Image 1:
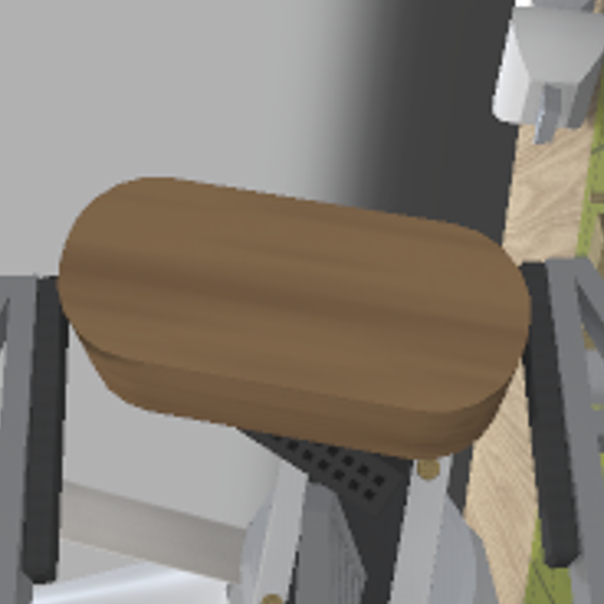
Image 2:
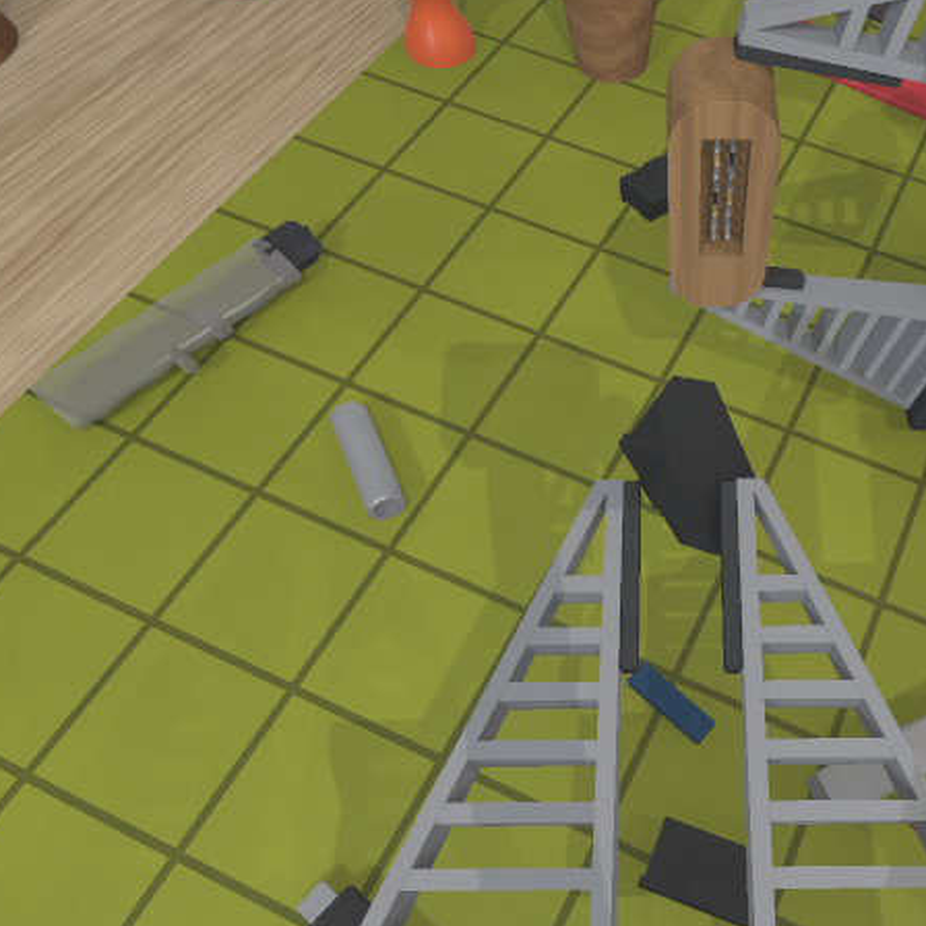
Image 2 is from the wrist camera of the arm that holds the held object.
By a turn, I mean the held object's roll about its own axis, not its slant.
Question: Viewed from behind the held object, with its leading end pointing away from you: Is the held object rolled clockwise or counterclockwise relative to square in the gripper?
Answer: counterclockwise
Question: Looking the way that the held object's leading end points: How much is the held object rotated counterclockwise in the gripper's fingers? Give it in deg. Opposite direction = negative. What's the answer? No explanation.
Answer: +24
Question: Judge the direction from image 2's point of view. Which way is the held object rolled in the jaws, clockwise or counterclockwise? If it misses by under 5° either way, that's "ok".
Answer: counterclockwise
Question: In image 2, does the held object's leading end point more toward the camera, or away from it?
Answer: away
